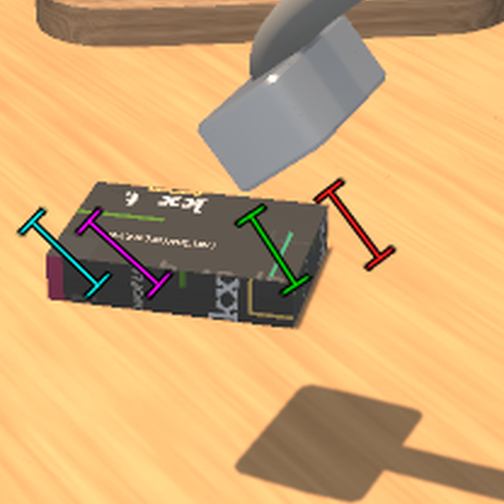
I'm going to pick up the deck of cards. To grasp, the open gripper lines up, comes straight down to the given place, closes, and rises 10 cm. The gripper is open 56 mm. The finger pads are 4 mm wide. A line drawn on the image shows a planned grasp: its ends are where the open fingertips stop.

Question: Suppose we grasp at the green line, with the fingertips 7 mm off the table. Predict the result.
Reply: A finger hits the deck of cards on the way in.
